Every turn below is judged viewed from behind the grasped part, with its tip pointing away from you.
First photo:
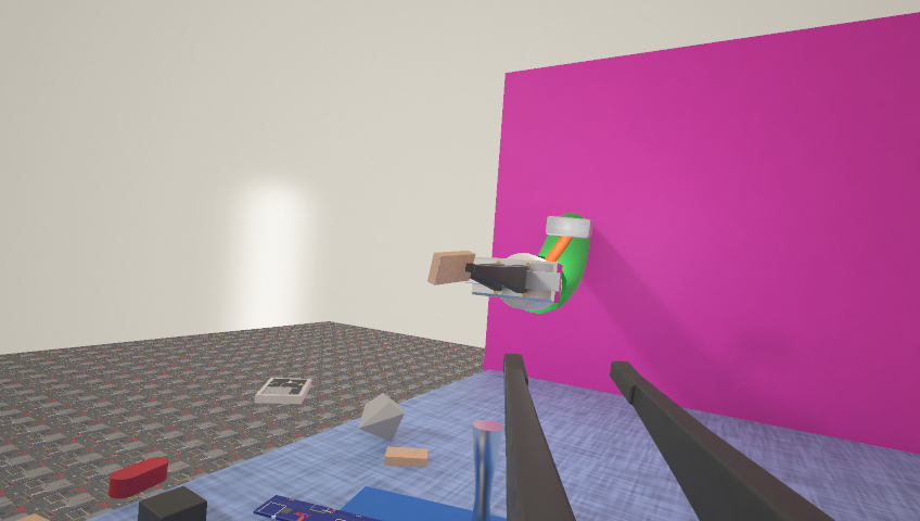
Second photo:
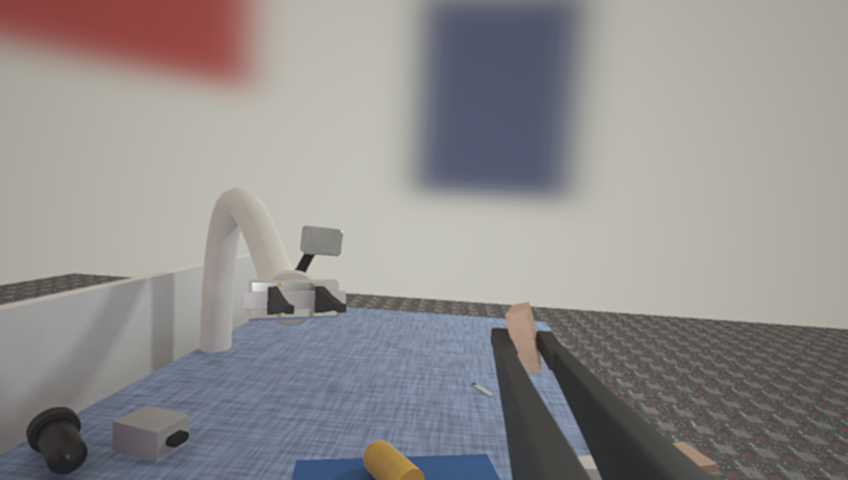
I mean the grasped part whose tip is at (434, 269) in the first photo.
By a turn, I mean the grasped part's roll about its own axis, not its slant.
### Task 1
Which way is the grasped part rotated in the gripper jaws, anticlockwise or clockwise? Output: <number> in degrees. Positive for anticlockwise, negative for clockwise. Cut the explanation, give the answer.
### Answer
16

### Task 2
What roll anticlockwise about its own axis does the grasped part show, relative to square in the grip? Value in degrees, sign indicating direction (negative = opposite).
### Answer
16

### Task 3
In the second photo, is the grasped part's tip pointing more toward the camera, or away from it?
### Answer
Away
